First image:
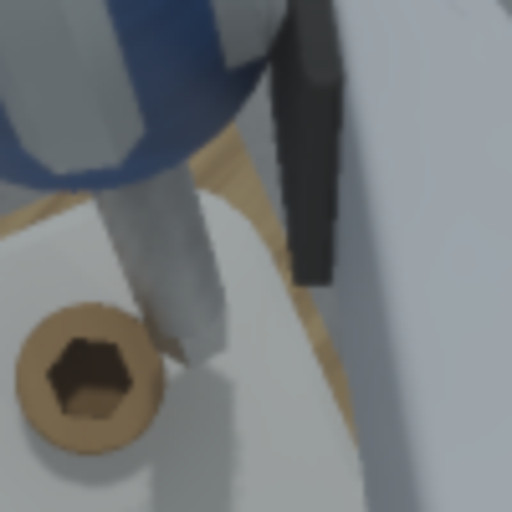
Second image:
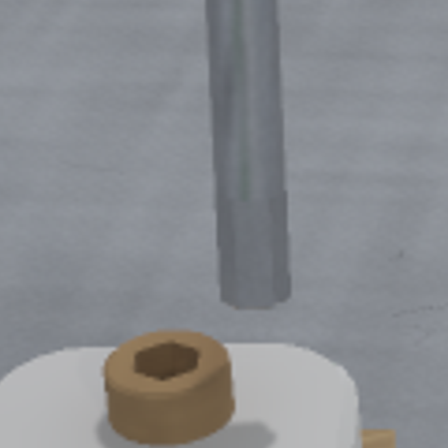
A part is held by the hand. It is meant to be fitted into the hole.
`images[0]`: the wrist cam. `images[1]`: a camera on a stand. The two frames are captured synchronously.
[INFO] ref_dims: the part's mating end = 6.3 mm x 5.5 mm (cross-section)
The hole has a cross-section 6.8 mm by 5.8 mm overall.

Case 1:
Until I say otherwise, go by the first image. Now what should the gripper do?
Tilt the part's tail end 5 degrees to the right and 14 degrees toward the bottom of the picture, pivoting on its tip. Roll it 23 degrees anticlockwise, as seen from its tail end. Shift the part 7.6 mm to the left and 3.7 mm toward the bottom of the picture. Then push it straight in.
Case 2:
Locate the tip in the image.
(191, 329)
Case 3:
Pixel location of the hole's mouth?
(89, 378)
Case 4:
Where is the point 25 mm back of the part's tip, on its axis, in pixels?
(160, 237)
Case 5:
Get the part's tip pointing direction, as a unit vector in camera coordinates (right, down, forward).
[0.12, 0.37, 0.92]
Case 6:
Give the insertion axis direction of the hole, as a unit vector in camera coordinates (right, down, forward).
[0.03, 0.14, 0.99]
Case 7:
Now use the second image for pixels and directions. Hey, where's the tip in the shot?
(255, 302)
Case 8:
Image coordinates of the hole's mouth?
(166, 360)
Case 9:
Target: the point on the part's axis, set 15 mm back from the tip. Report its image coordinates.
(247, 136)
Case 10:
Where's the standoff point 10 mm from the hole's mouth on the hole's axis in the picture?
(155, 263)
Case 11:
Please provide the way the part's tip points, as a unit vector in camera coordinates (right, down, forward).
[0.05, 0.98, 0.20]
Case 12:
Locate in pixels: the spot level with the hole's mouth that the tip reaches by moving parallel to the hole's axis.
(260, 356)
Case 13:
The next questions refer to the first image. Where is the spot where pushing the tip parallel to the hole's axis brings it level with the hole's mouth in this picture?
(190, 328)
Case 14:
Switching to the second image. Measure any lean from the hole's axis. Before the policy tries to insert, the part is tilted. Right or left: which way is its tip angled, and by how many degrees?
Left, 3 degrees
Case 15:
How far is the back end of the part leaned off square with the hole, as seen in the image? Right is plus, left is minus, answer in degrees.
3°
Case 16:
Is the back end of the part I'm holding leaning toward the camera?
No.
